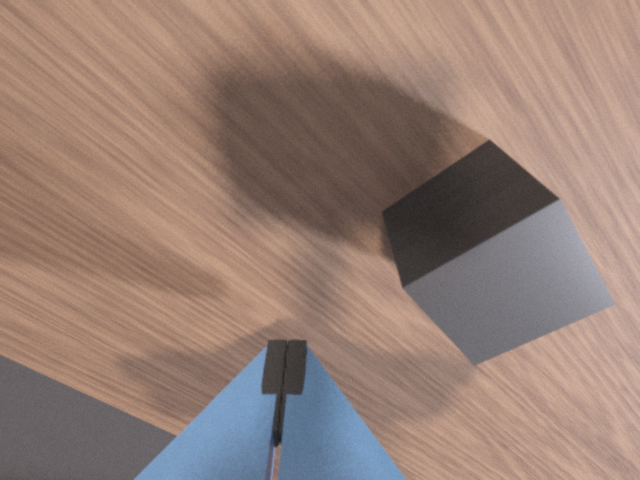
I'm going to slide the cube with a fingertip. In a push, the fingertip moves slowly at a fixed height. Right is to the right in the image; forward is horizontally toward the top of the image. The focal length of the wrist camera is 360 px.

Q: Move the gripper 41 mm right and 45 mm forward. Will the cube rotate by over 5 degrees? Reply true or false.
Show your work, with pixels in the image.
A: The push goes from (288, 348) to (462, 216).
In the image, it goes mostly right.
The center of mass is at (482, 251).
The push's line passes above the center of mass.
Pushing right, above the center of mass, turns it clockwise.
Answer: true
